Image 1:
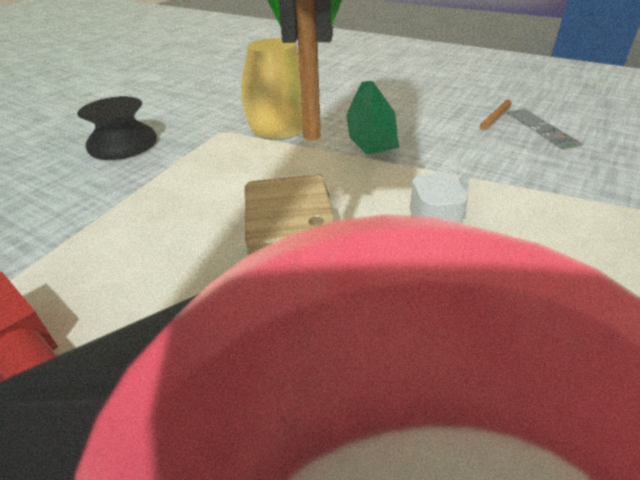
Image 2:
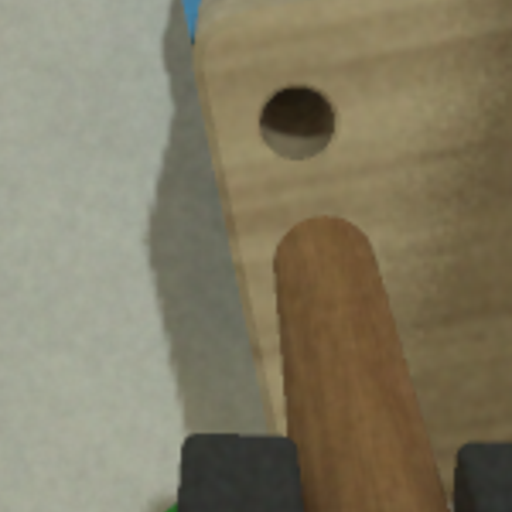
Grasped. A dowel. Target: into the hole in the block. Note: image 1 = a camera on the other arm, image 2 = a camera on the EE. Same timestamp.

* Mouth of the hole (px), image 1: (316, 220)
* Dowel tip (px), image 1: (312, 136)
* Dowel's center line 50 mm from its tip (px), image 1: (307, 27)
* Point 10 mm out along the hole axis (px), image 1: (315, 206)
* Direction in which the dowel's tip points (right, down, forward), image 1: [0.03, 0.77, 0.63]
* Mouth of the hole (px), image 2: (297, 124)
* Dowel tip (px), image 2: (324, 264)
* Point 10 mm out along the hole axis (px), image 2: (301, 145)
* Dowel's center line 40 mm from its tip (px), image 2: (364, 478)
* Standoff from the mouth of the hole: 52 mm
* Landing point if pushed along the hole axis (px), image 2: (297, 125)
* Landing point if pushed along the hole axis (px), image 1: (316, 220)
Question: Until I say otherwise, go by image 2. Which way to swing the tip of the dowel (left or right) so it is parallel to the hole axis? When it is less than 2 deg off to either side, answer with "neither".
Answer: neither
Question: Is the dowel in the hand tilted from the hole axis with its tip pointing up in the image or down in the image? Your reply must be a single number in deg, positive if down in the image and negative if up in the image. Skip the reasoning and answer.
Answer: 0
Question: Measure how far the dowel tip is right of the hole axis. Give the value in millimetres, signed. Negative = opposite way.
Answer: 0
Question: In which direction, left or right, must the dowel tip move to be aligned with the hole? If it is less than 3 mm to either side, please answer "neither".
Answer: neither
